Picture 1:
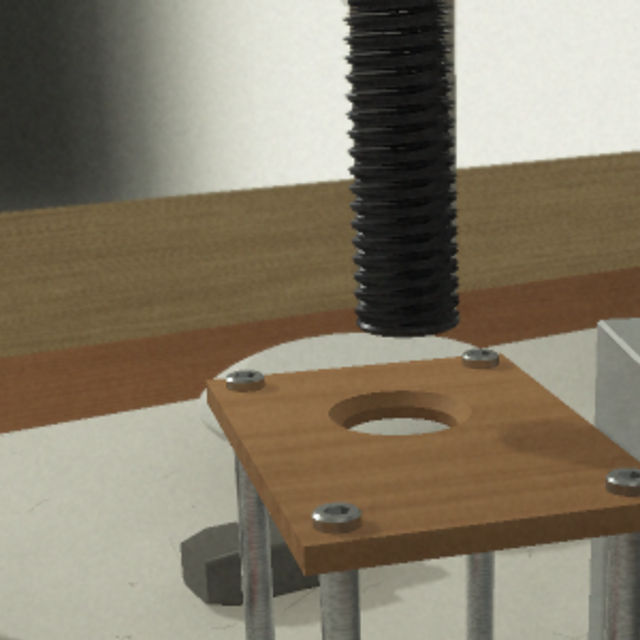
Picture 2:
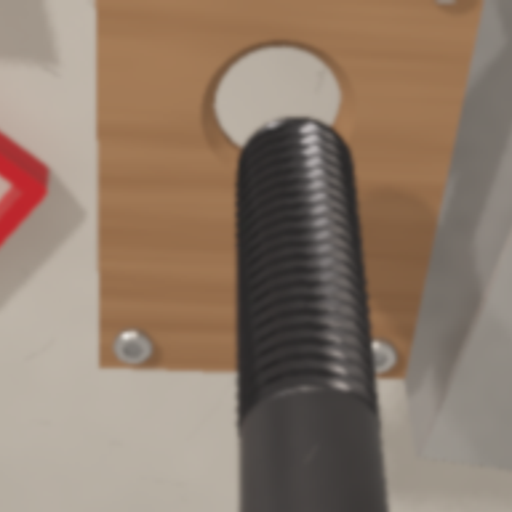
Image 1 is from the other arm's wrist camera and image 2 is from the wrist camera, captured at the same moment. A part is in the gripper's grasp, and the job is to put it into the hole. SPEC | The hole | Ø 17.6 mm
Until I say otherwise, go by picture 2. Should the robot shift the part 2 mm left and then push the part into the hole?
Yes. It's already straight, so go ahead.
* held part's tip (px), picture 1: (407, 324)
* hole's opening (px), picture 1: (399, 412)
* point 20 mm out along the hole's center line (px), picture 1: (397, 282)
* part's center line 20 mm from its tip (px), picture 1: (403, 189)
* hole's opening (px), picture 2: (278, 114)
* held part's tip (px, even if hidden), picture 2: (294, 167)
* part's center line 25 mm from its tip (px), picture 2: (300, 282)
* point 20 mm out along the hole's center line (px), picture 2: (284, 196)
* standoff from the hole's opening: 13 mm
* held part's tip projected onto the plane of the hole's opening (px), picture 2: (289, 114)
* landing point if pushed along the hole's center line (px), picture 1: (409, 410)
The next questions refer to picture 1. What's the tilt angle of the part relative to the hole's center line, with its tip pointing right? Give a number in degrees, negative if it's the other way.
1
